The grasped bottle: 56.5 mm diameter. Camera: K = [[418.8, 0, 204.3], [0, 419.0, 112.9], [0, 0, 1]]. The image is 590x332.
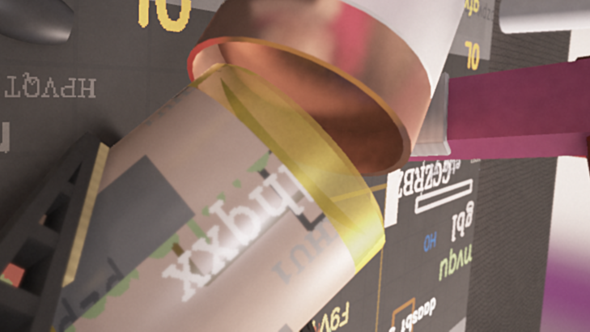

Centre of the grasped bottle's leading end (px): [292, 151]
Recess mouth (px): [287, 115]
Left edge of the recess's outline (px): [192, 71]
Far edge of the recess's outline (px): [273, 149]
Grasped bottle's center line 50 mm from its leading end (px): [129, 296]
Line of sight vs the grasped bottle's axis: 75°
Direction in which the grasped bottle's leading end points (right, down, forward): [0.76, -0.63, 0.17]
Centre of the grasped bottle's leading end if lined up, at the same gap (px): [271, 149]
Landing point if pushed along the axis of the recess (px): [308, 116]
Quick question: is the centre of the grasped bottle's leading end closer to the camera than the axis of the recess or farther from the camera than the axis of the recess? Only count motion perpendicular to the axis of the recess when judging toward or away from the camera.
Closer
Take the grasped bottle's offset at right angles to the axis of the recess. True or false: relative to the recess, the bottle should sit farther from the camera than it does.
True
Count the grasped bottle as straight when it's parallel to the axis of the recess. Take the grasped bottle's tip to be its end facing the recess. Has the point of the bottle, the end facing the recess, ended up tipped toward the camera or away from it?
Toward the camera
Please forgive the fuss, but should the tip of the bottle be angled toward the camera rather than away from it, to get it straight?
No
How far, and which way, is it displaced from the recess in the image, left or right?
4.8 mm right
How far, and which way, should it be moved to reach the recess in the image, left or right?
4.8 mm left
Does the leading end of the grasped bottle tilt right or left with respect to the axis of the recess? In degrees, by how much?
Right, 21°
